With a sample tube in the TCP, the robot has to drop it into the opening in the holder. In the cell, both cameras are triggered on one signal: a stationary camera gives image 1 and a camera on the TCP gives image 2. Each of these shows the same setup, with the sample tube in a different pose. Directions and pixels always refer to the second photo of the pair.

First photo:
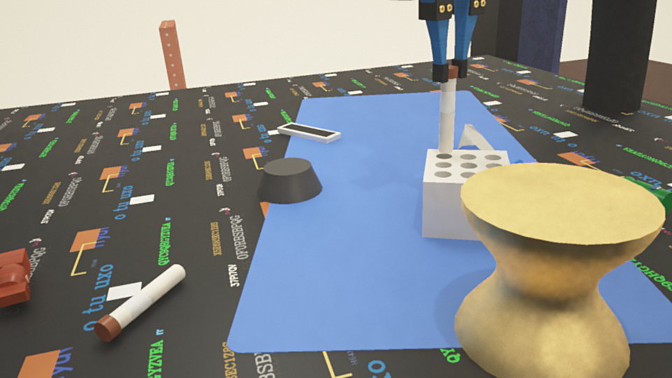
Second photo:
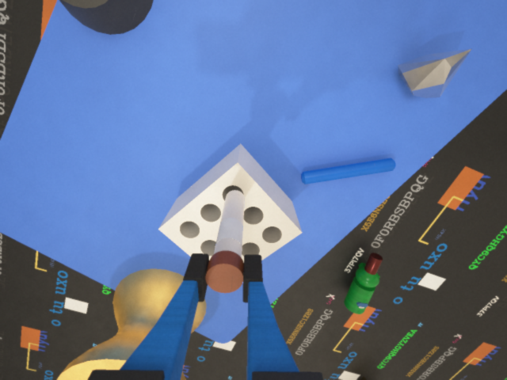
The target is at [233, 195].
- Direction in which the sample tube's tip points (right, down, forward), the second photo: [-0.01, -0.40, 0.92]

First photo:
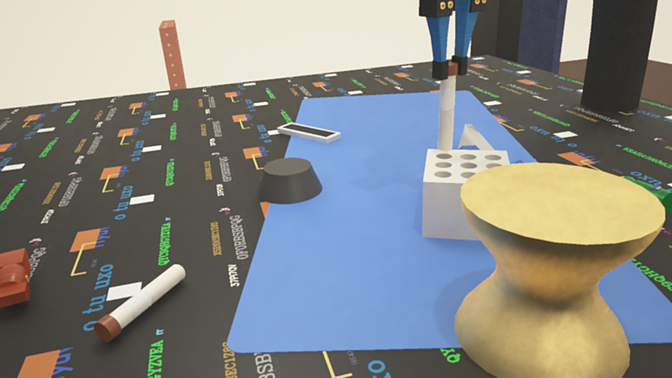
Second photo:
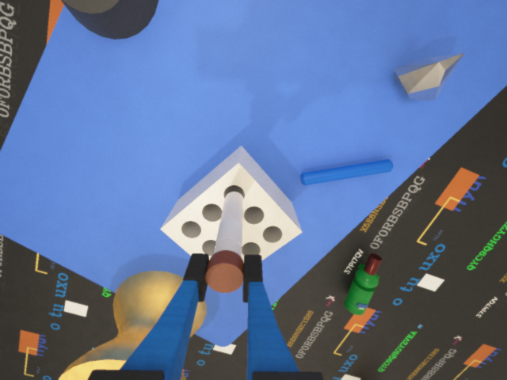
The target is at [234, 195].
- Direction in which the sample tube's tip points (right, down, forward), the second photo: [-0.02, -0.39, 0.92]

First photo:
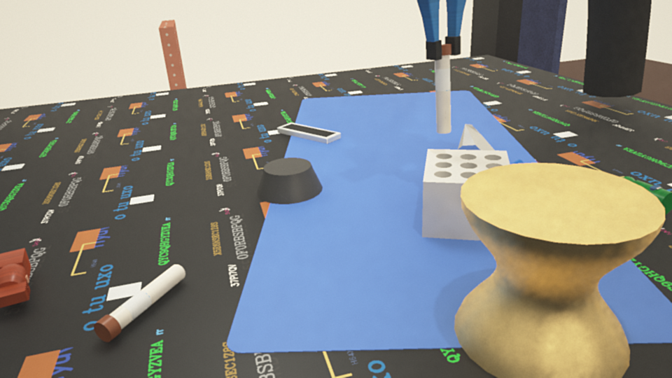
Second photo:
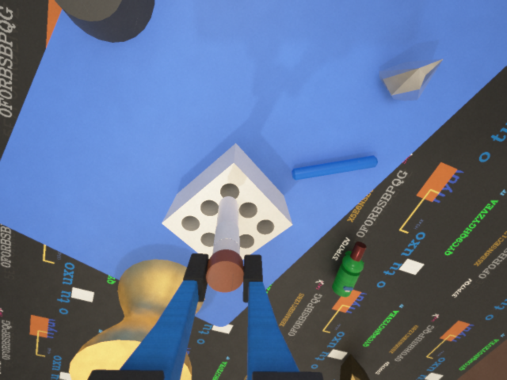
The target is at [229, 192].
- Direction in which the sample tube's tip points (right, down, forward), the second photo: [-0.07, -0.33, 0.94]

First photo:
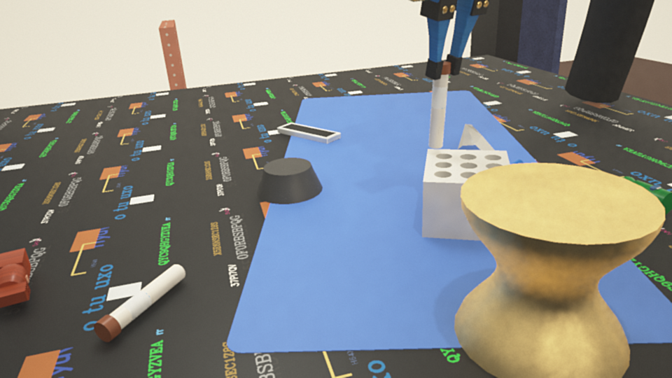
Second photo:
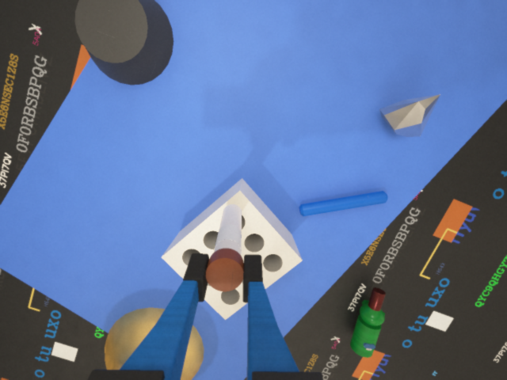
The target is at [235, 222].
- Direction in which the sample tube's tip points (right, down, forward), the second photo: [-0.04, -0.25, 0.97]

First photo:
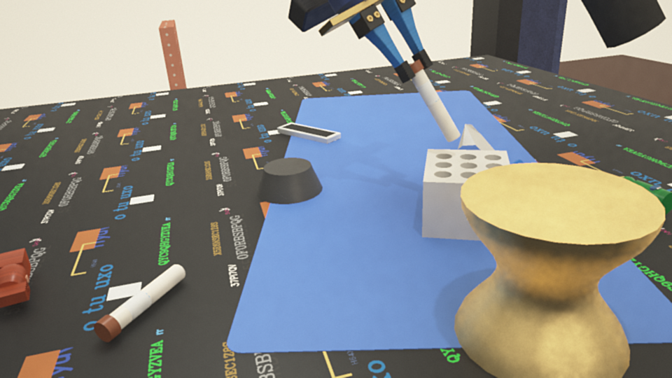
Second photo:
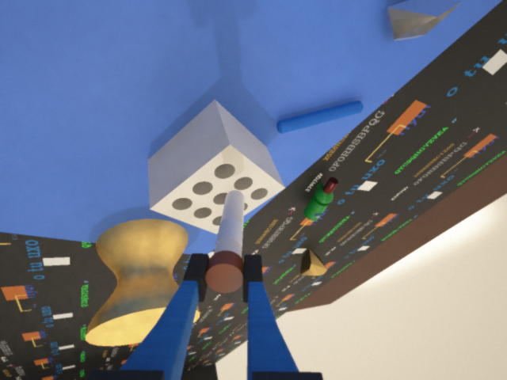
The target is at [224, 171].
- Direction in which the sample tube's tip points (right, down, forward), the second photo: [-0.01, -0.40, 0.92]

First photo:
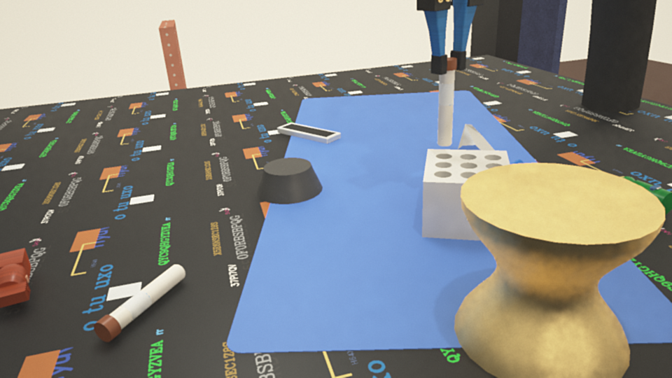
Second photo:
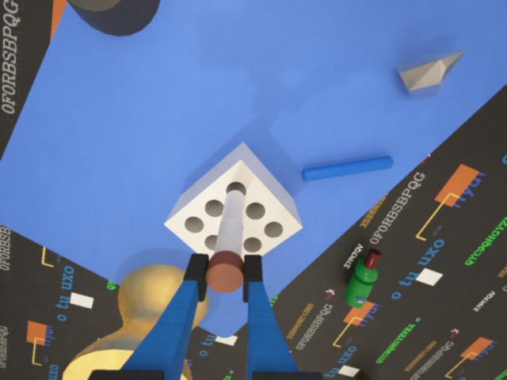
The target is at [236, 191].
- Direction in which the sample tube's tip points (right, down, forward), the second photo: [-0.01, -0.40, 0.92]
